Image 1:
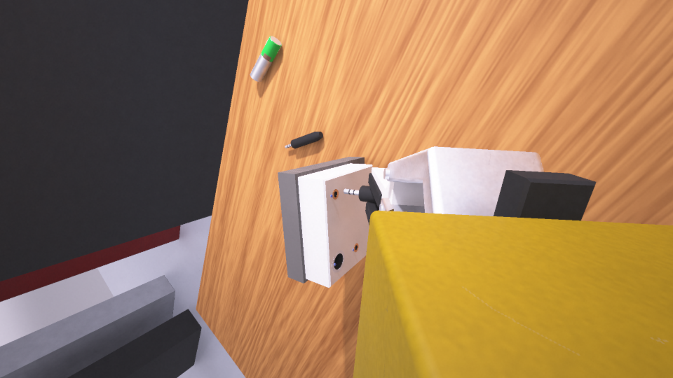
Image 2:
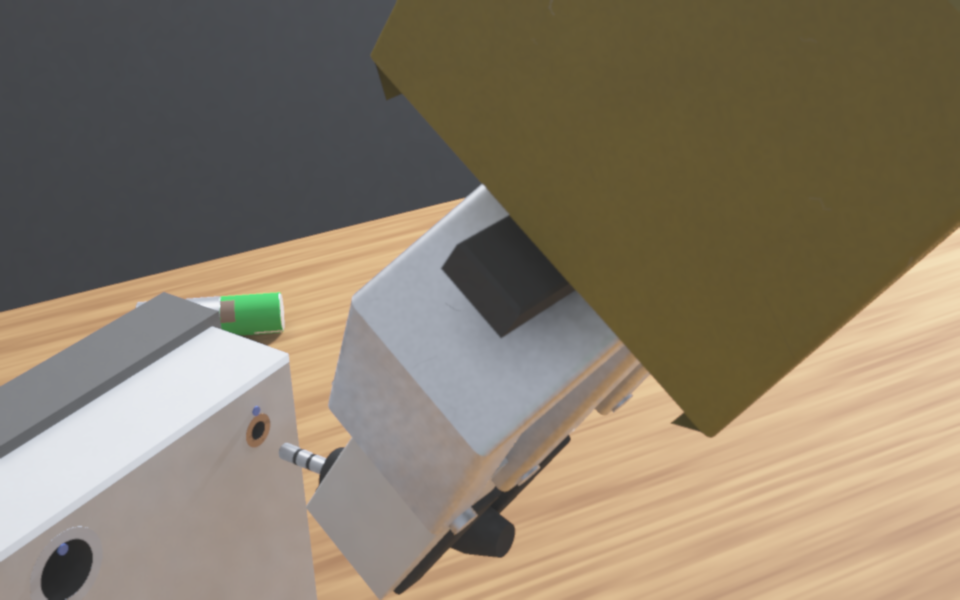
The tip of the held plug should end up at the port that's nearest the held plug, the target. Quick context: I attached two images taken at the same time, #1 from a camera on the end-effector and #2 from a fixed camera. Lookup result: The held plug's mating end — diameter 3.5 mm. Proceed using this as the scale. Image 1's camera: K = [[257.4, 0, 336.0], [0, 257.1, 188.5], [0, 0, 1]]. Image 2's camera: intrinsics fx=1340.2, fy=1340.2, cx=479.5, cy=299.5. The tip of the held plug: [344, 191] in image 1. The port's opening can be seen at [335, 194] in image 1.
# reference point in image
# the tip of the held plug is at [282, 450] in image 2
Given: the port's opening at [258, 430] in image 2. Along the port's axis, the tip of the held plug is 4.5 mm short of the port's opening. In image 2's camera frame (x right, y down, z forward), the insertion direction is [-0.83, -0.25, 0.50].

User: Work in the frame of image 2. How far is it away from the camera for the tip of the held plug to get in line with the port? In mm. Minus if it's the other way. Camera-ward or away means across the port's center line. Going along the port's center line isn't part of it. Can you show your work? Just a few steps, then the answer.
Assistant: Image 2: leading end at [282, 450], port at [258, 430]
Image 1: leading end at [344, 191], port at [335, 194]
Let g be the gap along the axis, d the offset away from image 2's camera, and s the offset downward in image 2
s ≈ 1.9 mm
In image 2 it looks 6.2 mm out along the axis: 0.8 g + 0.6 d = 6.2
In image 1 it looks -3.0 mm across the axis (down is positive): -0.89 d + 0.45 s = -3.0
Solving: g = 4.5 mm, d = 4.3 mm
Answer: -4.3
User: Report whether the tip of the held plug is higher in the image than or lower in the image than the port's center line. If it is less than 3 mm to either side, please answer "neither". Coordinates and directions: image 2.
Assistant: neither
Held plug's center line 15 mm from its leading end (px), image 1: [363, 193]
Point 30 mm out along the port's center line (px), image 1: [375, 199]
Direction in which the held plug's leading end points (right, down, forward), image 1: [-0.82, -0.10, 0.56]
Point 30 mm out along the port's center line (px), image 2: [373, 476]
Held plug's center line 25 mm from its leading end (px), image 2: [378, 489]
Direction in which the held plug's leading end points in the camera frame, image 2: [-0.83, -0.25, 0.50]
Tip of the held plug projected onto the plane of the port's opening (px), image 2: [266, 443]
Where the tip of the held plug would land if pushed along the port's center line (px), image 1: [339, 190]
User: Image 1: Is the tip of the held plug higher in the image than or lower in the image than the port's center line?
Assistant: Higher
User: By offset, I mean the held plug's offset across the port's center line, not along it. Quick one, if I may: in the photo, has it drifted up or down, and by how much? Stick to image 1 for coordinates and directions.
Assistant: Up, 2.9 mm
